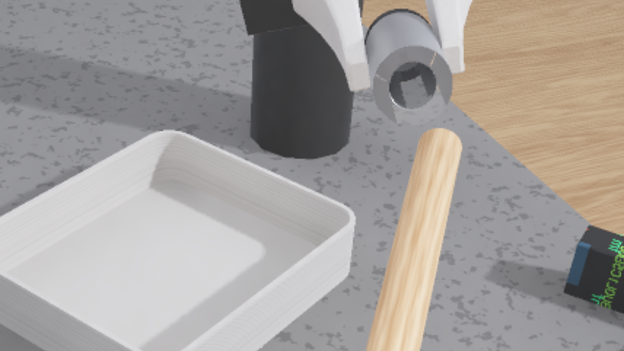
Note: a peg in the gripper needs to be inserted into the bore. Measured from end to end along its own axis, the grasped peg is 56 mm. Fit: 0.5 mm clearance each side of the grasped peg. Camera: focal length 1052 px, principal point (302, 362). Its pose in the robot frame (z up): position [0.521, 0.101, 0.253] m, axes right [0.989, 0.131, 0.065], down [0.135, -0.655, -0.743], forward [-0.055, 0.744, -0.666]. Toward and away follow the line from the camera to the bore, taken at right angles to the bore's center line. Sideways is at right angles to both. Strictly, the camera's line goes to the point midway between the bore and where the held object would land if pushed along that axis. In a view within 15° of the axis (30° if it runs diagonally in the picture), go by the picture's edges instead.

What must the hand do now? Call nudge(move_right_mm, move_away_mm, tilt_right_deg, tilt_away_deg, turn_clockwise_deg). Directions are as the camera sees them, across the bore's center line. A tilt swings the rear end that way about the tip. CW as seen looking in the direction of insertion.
nudge(-1.0, -4.5, 18, -12, 0)
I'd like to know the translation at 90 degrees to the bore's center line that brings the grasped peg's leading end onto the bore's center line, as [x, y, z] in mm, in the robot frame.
[-2.9, 0.4, 3.6]
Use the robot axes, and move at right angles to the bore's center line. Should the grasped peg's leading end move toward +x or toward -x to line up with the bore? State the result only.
-x
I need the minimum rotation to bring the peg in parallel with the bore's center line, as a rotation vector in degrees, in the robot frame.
[-18, 0, 11]
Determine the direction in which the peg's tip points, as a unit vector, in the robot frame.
[0.09, 0.99, 0.12]
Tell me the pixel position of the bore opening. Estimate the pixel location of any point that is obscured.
(412, 86)
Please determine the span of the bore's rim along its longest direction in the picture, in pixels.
48 px
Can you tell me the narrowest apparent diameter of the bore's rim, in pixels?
45 px
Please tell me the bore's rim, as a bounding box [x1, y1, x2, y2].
[389, 62, 436, 109]
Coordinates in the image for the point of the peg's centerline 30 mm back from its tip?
(404, 298)
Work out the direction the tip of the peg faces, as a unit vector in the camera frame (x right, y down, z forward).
[0.22, -0.72, 0.65]
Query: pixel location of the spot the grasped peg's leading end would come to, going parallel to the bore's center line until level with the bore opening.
(428, 112)
